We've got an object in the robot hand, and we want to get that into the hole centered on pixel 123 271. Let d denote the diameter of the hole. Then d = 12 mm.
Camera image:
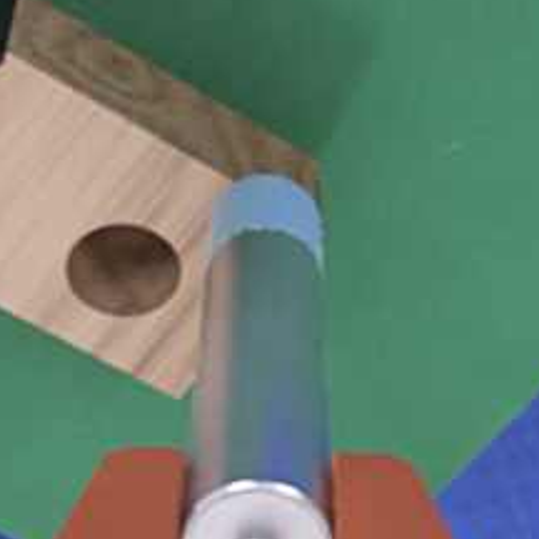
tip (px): (265, 222)
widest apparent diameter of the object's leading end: 105 px
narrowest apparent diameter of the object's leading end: 94 px
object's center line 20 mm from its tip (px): (262, 343)
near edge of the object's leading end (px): (269, 175)
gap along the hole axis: 6 mm
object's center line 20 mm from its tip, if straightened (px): (267, 373)
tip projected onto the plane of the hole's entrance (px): (265, 186)
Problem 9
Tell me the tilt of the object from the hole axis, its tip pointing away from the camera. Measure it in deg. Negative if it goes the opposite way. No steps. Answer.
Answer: +8
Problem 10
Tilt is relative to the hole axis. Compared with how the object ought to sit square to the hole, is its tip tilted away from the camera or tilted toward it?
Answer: Away from the camera
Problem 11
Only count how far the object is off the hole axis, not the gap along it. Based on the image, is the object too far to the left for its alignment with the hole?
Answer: No
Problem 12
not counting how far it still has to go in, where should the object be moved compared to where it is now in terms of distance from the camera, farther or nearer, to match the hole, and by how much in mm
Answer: farther, 11 mm
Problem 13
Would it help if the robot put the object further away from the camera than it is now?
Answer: Yes
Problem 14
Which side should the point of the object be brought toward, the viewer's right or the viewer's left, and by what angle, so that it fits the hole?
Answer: The viewer's left, 2°
